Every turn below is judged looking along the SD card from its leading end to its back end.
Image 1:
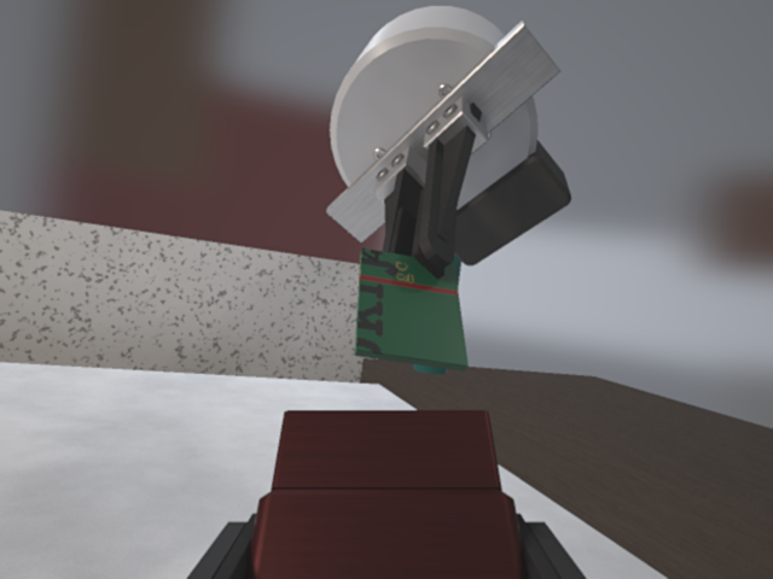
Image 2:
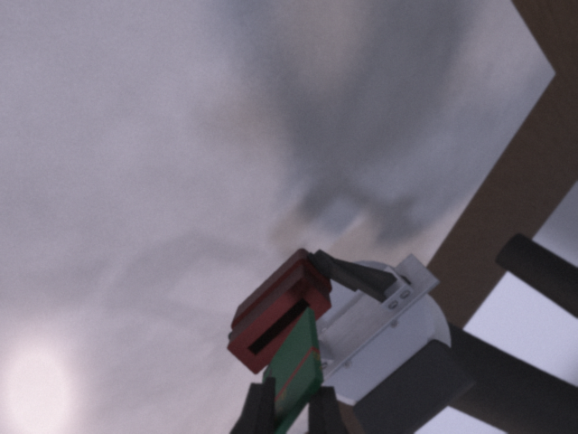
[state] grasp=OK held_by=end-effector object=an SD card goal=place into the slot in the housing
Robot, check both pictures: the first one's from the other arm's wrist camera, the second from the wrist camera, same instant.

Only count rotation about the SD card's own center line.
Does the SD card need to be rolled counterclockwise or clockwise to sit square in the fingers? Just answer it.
Clockwise
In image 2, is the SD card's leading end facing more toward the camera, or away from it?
Away
